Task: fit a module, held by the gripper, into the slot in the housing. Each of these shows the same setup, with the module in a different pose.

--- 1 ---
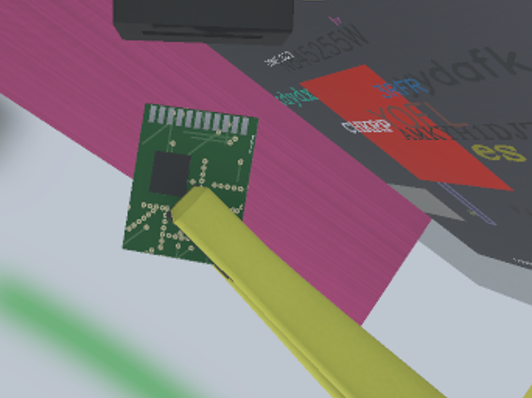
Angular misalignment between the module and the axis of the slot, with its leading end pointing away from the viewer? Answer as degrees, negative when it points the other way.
5
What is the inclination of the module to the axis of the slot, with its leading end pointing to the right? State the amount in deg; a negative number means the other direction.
7
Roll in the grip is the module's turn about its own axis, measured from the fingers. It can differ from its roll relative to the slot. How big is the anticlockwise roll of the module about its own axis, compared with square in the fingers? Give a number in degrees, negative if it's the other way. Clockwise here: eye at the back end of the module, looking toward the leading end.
15
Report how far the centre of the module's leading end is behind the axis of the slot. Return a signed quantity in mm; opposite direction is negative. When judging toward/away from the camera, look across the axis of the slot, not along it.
-3.6
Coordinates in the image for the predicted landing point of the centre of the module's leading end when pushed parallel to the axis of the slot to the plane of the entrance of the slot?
[204, 30]
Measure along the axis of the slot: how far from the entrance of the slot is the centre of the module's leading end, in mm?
16.6 mm

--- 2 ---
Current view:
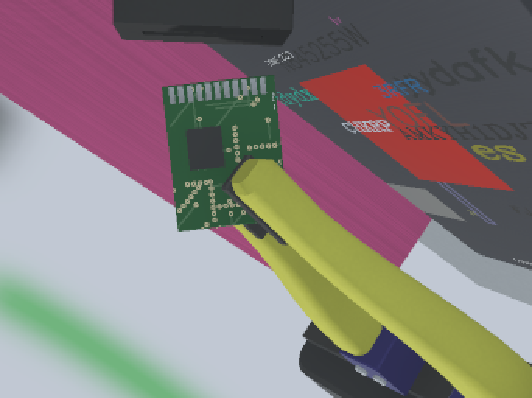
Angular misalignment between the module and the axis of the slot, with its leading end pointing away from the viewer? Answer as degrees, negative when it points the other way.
3
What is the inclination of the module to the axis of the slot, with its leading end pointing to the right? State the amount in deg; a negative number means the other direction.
-8
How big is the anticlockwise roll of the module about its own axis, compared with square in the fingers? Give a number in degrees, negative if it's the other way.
25
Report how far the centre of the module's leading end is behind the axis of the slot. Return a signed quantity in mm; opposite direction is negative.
-0.1
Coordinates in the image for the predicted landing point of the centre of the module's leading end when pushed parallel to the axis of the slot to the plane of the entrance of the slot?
[219, 35]
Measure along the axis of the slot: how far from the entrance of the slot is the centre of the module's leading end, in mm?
9.7 mm

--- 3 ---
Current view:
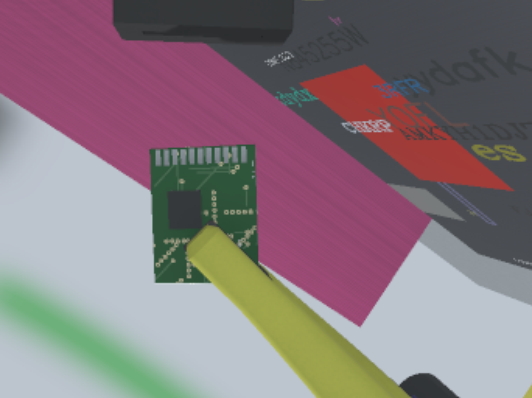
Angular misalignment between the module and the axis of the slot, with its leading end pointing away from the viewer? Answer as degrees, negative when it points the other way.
3
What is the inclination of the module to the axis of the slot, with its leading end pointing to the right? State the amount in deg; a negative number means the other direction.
-4
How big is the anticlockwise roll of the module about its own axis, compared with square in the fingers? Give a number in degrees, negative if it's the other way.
9
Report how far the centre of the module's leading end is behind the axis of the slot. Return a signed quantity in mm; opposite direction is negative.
4.5
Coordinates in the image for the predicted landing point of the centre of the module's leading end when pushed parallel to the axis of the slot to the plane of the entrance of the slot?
[205, 40]
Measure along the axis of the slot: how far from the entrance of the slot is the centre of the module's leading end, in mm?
24.0 mm

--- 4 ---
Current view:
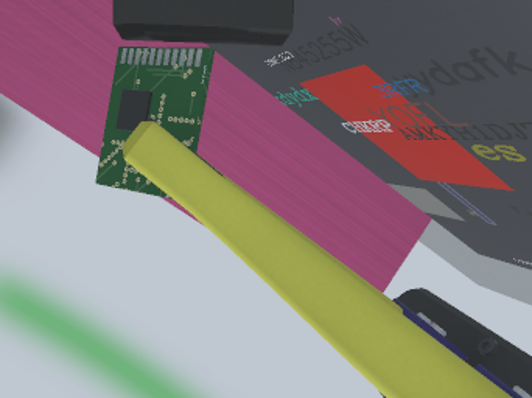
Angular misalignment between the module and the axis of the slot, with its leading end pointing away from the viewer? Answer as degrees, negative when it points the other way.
3
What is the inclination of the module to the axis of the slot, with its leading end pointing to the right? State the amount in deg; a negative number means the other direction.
8
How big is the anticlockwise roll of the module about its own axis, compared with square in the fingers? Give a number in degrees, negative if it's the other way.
31
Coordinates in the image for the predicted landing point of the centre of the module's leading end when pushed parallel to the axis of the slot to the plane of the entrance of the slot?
[164, 33]
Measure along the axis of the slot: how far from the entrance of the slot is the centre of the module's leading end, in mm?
3.1 mm

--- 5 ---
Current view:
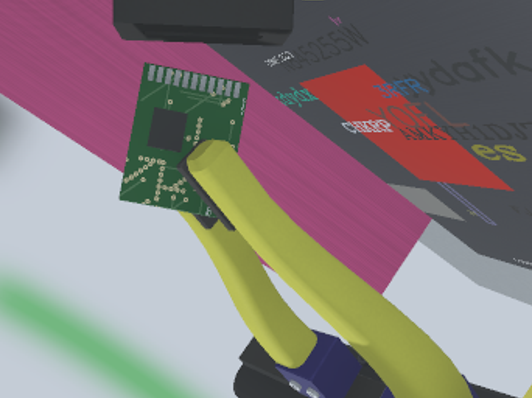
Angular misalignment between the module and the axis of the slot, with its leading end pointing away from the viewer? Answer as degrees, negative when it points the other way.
8
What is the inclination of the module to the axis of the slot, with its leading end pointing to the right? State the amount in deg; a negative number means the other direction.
8
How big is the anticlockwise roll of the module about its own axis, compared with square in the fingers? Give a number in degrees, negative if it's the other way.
28
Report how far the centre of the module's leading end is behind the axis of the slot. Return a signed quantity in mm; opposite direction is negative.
5.8
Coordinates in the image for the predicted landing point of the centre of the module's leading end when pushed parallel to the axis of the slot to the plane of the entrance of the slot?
[198, 41]
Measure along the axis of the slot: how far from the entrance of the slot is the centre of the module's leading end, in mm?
7.2 mm

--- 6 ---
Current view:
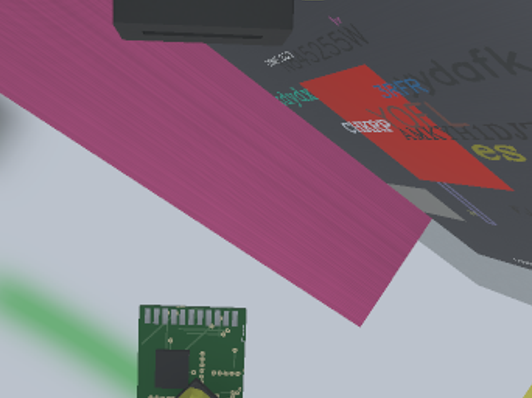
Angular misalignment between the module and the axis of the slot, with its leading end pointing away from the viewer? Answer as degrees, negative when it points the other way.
0
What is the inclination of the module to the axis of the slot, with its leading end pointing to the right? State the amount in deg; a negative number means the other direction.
0
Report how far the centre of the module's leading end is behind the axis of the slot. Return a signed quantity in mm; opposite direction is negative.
0.0
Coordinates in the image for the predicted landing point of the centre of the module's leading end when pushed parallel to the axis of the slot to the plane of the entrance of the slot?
[202, 35]
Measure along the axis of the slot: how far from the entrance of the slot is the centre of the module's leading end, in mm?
60.8 mm

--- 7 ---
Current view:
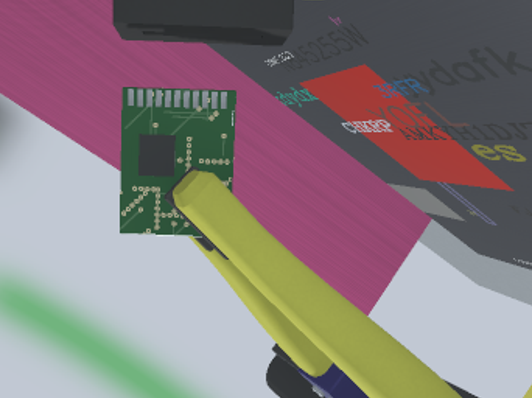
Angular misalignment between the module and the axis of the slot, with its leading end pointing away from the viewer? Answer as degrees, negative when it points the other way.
0
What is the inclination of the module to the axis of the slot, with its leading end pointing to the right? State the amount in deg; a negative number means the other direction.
0
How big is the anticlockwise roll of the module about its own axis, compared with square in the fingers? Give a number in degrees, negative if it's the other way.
25
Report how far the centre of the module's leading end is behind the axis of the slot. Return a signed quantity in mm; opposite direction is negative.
-1.8
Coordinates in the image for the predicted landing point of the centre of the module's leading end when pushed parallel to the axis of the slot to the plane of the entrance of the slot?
[181, 31]
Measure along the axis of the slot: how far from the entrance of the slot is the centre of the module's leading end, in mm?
12.0 mm

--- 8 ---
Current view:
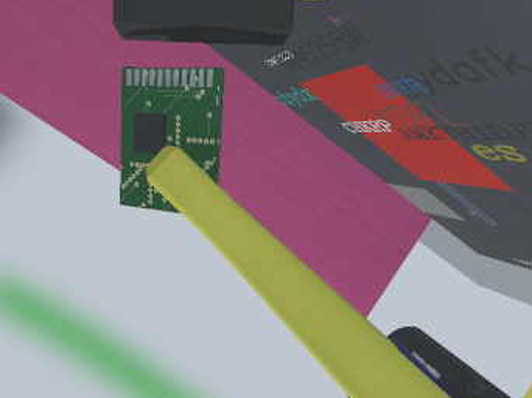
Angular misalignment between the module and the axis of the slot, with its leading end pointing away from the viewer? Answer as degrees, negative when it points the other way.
-5
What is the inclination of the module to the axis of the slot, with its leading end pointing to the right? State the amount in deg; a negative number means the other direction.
0
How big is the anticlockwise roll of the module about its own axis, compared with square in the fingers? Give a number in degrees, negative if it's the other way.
25
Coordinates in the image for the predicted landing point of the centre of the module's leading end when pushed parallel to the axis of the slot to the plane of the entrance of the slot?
[172, 33]
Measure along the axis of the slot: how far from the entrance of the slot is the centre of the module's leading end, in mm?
7.2 mm
